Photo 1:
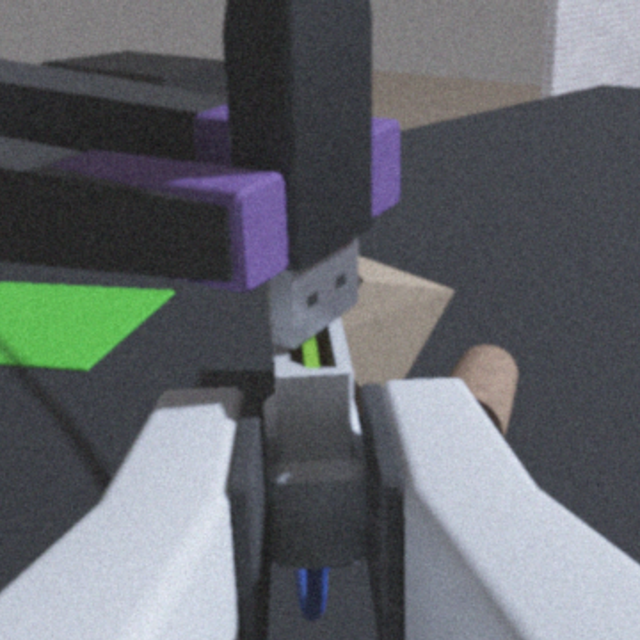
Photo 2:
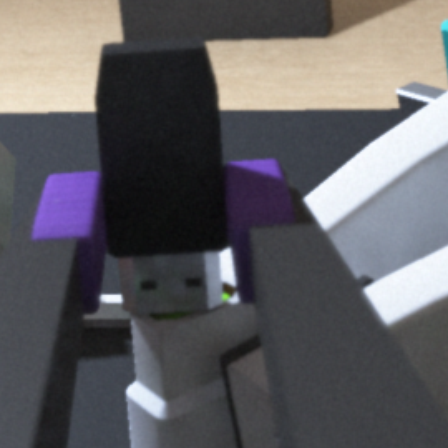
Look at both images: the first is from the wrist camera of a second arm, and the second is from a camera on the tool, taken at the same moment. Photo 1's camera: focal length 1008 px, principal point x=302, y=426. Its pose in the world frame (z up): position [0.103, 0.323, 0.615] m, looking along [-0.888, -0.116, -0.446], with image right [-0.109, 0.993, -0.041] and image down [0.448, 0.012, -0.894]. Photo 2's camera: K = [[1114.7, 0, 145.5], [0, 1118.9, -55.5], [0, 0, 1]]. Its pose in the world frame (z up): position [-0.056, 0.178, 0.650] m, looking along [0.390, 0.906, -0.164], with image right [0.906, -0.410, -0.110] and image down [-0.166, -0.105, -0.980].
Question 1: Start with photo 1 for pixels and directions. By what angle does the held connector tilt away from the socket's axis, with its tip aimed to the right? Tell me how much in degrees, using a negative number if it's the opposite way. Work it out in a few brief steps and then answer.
Tip at x=310, y=323
30 mm back along its center line: x=300, y=34
If it were straight, that would be at x=300, y=34
The difference has a component of 0.2 px to the right
At about 10.4 px/mm, that's 0.2 / 10.4 = 0.0 mm
Its back end leans asin(0.0 / 30) = 0° that way
Final answer: 0
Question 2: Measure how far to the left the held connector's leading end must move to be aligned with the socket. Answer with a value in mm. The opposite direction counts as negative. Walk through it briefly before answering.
Tip at x=310, y=323, socket at x=309, y=340
Gap along the axis ≈ 0.5 mm
Pushed straight in, it lands at x=310, y=327
Its miss has a component of 1.4 px to the right
Scale that way ≈ 9.16 px/mm
Offset = 1.4 / 9.16 = 0.2 mm
Final answer: 0.2
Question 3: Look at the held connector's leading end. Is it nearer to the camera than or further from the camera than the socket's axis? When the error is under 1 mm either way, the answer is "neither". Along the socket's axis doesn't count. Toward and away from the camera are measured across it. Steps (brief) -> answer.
Photo 1: tip at x=310, y=323, socket at x=309, y=340
Photo 2: tip at x=173, y=306, socket at x=195, y=302
Let g be the gap along the axis, d the offset away from photo 1's camera, and s the offset to the right in photo 1
s ≈ 0.2 mm
In photo 1 it looks 1.9 mm out along the axis: 0.91 g + 0.4 d = 1.9
In photo 2 it looks -3.1 mm across the axis (right is positive): -0.86 d - 0.52 s = -3.1
Solving: g = 0.6 mm, d = 3.5 mm
Final answer: Further
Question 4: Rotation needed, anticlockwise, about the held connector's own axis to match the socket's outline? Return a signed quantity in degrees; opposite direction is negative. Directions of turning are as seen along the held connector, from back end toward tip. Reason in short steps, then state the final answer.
Across its tip, its midline runs from x=292, y=319 to x=327, y=326
Matched to the socket, that would run from x=289, y=324 to x=330, y=322
So it's rolled about 34° clockwise
Final answer: 34
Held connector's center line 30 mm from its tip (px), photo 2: x=156, y=95
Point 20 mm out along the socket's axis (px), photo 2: x=184, y=164
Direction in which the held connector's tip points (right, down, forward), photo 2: [0.08, 0.99, 0.14]
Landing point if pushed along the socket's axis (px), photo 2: x=173, y=309
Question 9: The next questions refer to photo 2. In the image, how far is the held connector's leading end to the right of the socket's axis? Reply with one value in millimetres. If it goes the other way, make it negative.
-3.1
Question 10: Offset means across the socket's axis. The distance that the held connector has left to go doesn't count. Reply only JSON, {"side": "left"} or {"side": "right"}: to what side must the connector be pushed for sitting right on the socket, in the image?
{"side": "right"}
